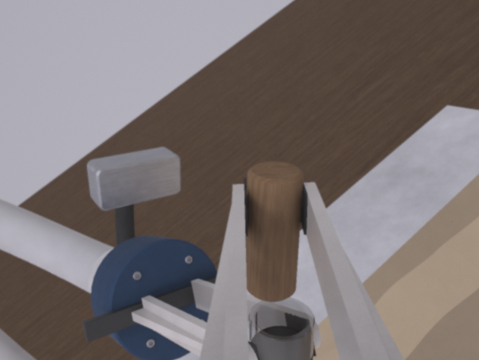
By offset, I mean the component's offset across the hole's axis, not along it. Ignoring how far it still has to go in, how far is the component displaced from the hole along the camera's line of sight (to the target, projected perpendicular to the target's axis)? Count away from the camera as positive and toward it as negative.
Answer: +3 mm
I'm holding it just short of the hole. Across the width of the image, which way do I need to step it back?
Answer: To the right.
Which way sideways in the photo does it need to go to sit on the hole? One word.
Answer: right
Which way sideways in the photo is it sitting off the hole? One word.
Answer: left
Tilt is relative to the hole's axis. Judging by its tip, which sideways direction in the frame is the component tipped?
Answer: Left
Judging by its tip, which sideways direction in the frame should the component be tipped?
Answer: Right
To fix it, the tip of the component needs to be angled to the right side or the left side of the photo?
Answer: It needs to be angled to the right side.
